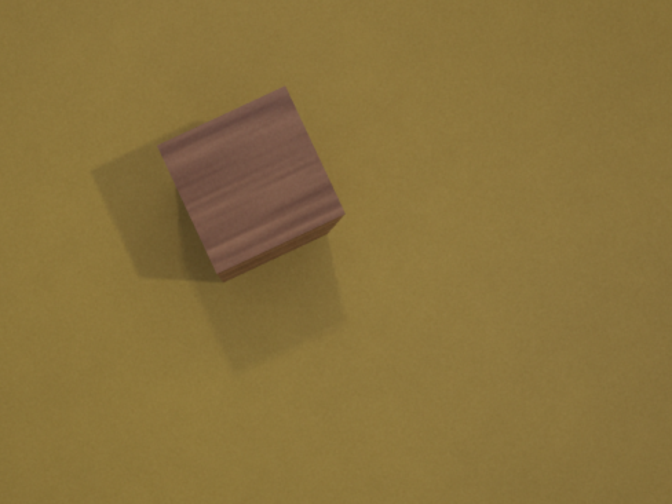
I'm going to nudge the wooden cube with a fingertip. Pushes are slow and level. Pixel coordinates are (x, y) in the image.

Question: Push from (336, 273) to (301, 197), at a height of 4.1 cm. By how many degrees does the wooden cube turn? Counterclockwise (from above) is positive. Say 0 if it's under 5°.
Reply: 28
